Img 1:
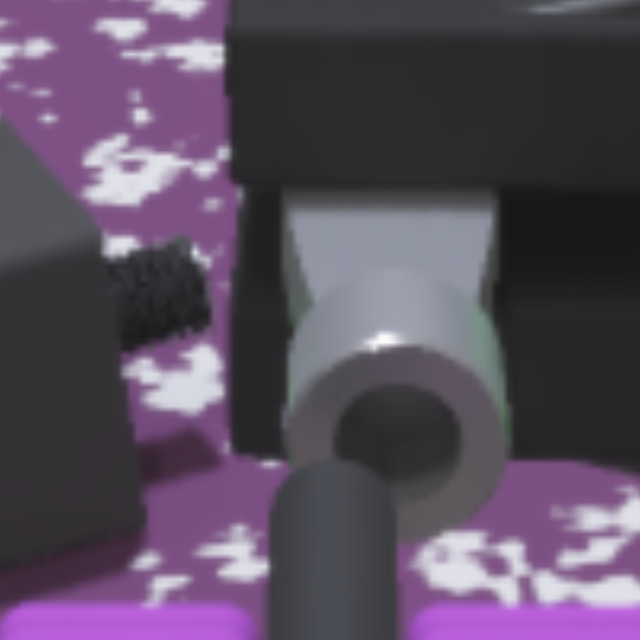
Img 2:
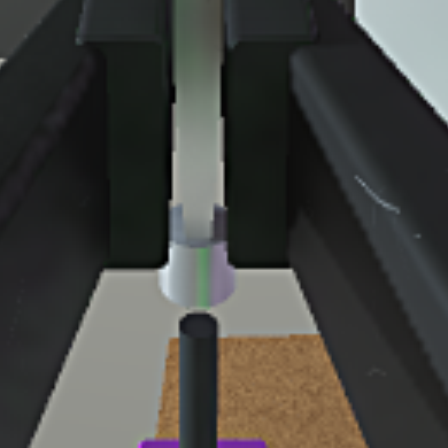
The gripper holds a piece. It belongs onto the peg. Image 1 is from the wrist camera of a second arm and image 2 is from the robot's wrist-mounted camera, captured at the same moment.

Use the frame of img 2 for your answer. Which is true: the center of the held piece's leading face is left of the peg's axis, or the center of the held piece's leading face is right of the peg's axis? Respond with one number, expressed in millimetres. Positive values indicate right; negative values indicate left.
0
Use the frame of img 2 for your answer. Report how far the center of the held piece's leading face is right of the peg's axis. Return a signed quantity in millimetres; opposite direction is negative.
0
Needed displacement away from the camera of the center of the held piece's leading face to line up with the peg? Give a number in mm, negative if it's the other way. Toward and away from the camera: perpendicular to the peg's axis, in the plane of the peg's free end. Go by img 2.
3
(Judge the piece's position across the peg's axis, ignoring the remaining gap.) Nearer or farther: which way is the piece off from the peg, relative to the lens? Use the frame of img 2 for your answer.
Nearer
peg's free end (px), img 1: (332, 517)
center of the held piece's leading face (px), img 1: (398, 443)
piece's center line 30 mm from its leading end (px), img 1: (389, 225)
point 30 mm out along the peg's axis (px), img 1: (332, 281)
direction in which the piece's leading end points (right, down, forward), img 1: [0.00, 0.36, -0.93]
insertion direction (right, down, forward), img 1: [0.00, 0.36, -0.93]
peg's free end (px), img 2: (198, 324)
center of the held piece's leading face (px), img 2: (198, 285)
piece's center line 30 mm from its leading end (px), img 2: (197, 78)
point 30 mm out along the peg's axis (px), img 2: (198, 126)
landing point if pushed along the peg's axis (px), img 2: (198, 339)
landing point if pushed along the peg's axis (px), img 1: (400, 517)
